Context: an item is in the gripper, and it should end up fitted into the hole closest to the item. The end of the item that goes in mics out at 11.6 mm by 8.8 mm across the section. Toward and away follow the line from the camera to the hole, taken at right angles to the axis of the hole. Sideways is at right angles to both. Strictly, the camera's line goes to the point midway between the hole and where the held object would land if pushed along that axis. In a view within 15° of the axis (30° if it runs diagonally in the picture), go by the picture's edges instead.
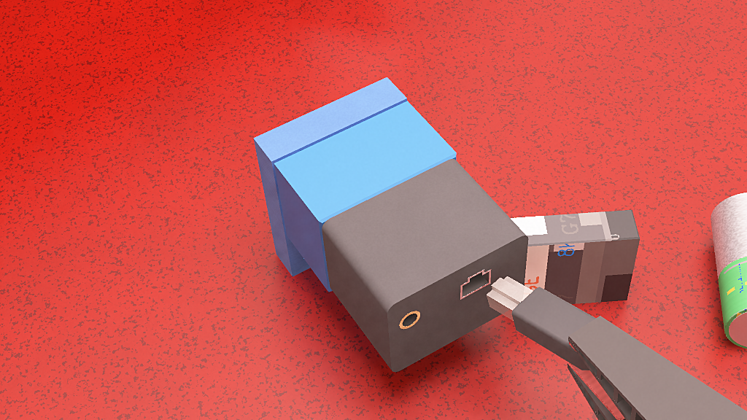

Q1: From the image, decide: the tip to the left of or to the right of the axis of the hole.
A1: Right
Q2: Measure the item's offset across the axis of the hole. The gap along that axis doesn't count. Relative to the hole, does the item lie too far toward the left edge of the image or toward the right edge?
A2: It lies too far toward the right edge.
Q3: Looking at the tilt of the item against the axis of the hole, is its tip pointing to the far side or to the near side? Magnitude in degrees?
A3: 9° to the far side
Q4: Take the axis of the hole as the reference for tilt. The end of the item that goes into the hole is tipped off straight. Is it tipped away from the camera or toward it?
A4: away
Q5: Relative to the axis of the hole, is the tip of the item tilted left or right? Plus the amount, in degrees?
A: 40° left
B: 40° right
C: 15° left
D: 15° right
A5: C
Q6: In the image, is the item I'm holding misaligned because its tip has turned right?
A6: No
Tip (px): (498, 291)
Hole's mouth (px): (475, 284)
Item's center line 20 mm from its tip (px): (537, 314)
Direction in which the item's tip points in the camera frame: [-0.63, -0.37, 0.68]
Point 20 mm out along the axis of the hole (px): (506, 320)
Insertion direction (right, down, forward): [-0.52, -0.63, 0.58]
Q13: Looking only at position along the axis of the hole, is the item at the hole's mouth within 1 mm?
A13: No
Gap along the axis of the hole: 8.1 mm
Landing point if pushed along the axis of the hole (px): (485, 276)
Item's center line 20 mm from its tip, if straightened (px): (530, 327)
